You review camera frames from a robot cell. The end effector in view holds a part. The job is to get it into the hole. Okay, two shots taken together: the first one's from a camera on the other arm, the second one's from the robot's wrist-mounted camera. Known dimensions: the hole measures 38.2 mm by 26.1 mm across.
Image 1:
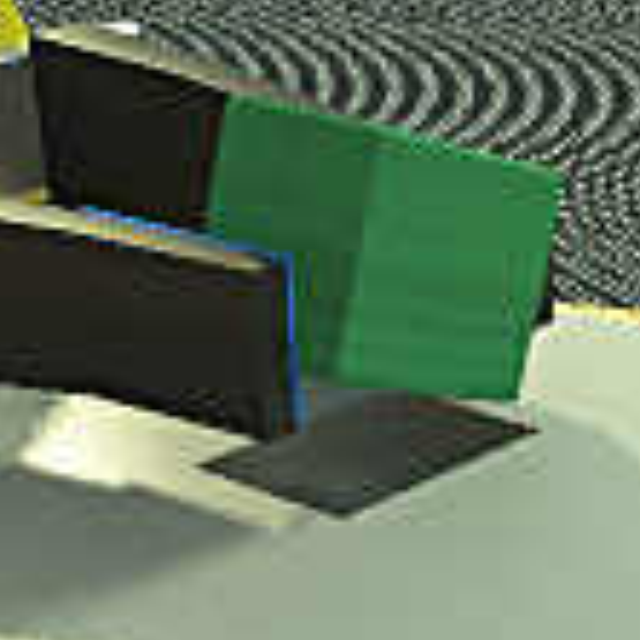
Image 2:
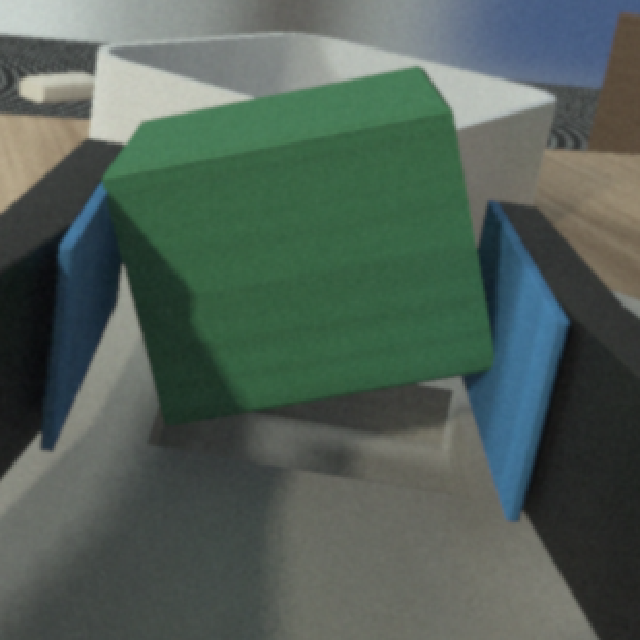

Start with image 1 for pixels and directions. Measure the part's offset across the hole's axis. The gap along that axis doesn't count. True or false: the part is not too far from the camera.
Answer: False
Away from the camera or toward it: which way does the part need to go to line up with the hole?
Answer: toward
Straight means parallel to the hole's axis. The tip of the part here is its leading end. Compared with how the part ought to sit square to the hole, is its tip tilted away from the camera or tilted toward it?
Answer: Toward it
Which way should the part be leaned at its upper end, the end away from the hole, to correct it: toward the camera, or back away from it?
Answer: Toward the camera
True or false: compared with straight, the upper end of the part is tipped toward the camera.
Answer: False
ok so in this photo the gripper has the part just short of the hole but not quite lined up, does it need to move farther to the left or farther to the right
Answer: farther to the right
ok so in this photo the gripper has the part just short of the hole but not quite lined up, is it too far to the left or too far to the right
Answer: too far to the left
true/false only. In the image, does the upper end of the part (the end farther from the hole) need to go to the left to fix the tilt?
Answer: true
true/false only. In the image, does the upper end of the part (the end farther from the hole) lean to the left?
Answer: false
